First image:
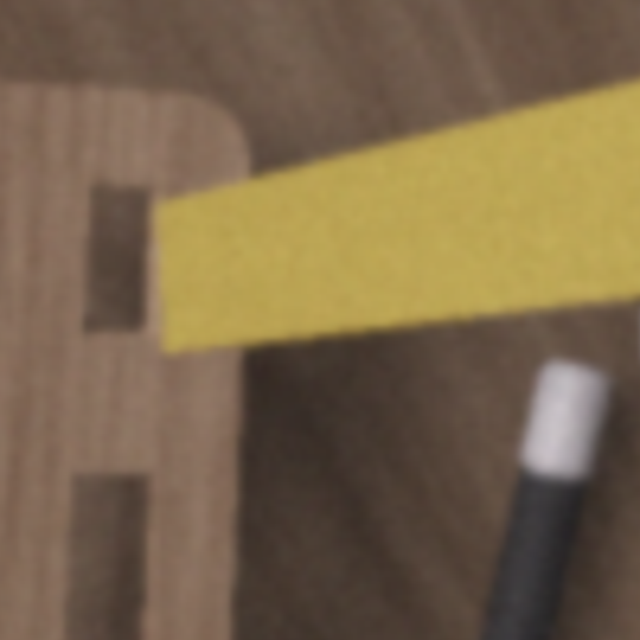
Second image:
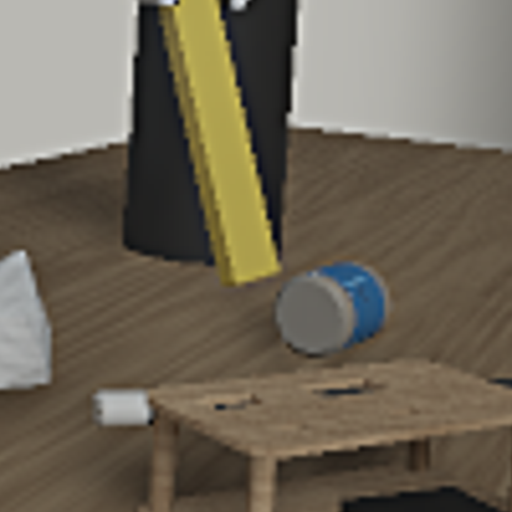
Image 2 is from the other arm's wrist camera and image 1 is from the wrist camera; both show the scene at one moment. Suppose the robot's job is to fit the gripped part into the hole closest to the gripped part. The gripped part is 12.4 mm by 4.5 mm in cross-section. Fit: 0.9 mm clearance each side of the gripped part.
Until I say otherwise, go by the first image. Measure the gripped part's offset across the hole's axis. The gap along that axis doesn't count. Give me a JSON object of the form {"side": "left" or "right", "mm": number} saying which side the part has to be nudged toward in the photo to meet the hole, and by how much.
{"side": "right", "mm": 1.8}
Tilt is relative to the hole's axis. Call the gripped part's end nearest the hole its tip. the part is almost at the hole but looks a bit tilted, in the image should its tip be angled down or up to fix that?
its tip should be angled up.
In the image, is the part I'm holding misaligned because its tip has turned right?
No
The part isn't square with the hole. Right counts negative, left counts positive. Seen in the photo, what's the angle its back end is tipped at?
-16°
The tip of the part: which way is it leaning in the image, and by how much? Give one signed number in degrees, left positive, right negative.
16°
